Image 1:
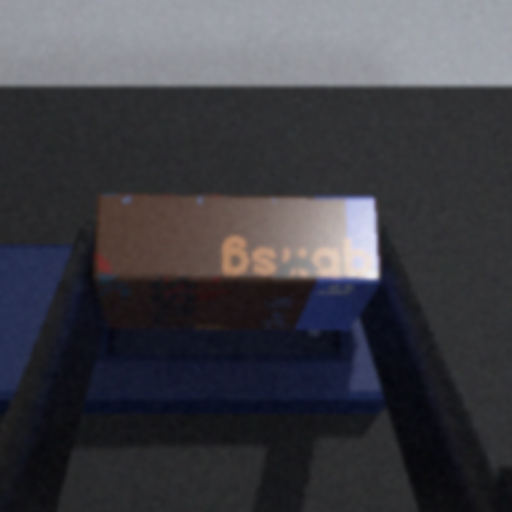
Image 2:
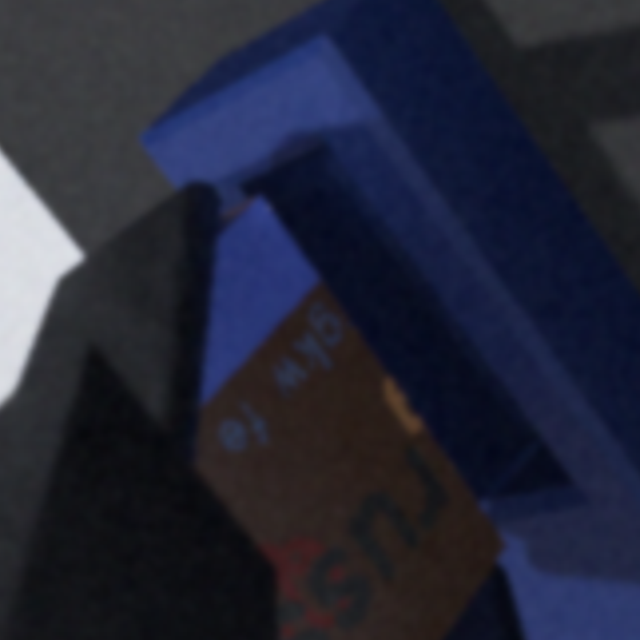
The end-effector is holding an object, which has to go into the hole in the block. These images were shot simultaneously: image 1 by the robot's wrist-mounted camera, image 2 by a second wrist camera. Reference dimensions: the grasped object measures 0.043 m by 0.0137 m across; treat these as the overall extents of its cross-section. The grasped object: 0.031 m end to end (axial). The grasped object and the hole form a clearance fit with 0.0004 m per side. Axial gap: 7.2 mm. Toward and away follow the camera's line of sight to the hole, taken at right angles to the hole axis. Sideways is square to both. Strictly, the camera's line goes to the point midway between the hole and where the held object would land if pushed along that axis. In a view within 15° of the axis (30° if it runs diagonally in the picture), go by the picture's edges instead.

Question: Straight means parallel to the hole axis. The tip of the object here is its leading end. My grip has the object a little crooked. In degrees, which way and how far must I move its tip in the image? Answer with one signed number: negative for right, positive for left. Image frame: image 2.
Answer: 2°
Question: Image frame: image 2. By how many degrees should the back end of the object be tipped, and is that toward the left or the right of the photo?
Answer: 2°, toward the right.
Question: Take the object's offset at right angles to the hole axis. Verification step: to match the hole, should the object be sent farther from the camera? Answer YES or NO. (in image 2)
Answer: NO
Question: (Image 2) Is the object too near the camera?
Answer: No
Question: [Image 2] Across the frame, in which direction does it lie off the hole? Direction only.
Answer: left
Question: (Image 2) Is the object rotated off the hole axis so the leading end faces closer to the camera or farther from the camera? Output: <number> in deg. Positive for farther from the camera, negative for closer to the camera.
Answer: 2
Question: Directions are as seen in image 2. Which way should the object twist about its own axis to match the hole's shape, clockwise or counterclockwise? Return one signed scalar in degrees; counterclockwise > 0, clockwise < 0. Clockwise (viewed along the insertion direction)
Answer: 0
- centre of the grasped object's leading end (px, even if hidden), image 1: [229, 292]
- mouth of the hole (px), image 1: [224, 314]
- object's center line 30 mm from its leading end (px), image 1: [238, 237]
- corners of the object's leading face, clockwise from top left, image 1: [114, 258], [342, 261], [345, 327], [112, 325]
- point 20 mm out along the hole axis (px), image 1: [224, 281]
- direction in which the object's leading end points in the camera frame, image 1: [-0.04, 0.30, 0.95]
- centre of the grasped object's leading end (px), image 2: [345, 387]
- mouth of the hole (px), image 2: [398, 345]
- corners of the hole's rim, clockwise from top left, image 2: [226, 194], [317, 152], [569, 495], [469, 514]
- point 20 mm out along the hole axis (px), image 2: [296, 476]
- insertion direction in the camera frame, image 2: [0.53, -0.64, 0.56]
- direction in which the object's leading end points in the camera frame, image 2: [0.54, -0.61, 0.58]
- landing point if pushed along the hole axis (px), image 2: [380, 343]
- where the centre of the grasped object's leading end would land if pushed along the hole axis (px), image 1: [228, 304]
